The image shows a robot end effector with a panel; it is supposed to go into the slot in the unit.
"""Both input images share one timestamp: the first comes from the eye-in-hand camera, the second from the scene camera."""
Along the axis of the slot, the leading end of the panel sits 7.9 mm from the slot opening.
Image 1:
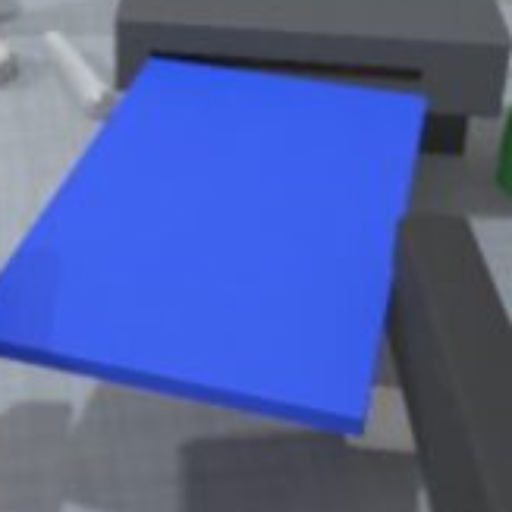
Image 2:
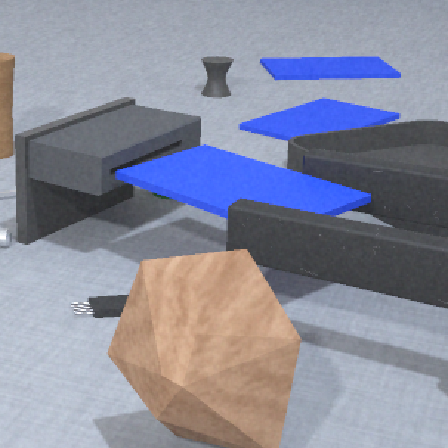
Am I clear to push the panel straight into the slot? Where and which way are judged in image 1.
No. Tilt the panel's back end 10.7° right, pivoting on its tip. Then guide it straight in.
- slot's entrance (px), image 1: (284,67)
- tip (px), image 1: (283,84)
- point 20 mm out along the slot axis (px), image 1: (283,111)
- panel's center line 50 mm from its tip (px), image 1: (227,212)
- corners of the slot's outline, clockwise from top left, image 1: (148,50), (422,69), (420,85), (148,66)
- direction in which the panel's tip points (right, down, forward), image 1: [0.28, -0.41, 0.86]
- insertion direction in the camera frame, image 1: [0.10, -0.43, 0.90]
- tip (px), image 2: (161,160)
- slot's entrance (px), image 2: (147,157)
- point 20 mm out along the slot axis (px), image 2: (183,165)
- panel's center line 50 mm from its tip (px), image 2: (243,187)
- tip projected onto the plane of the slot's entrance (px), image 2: (147,157)
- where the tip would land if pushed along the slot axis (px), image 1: (284,67)
